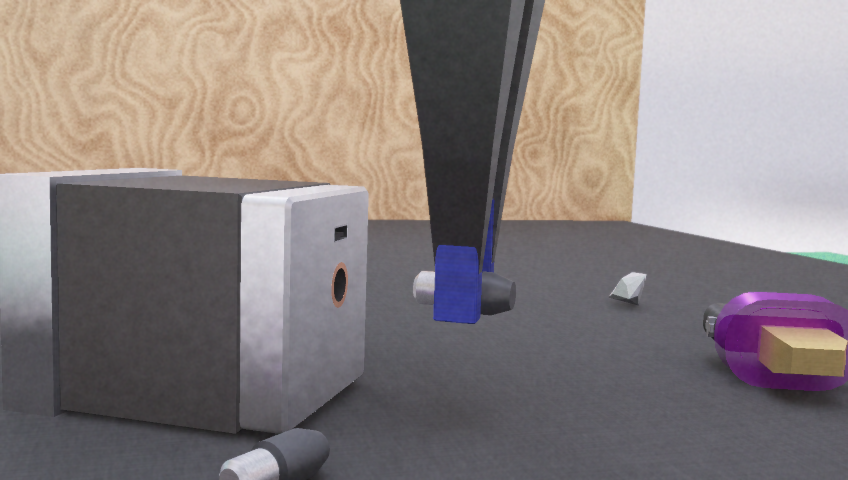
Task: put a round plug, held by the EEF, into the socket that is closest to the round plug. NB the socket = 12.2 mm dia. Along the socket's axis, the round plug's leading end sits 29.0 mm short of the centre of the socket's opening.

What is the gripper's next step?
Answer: Tilt the round plug's rear end 4° further from the camera, pivoting on its tip. Move the round plug 2 mm toward the bottom of the picture and 1 mm further from the camera. Then guide it straight in.

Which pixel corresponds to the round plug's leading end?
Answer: (416, 286)

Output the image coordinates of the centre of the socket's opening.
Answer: (339, 284)

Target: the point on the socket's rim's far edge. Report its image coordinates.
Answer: (345, 285)

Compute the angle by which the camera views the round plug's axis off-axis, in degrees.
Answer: 71

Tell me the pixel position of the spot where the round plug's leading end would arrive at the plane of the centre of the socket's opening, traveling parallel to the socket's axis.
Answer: (339, 280)

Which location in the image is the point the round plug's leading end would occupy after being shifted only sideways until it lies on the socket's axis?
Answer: (417, 291)
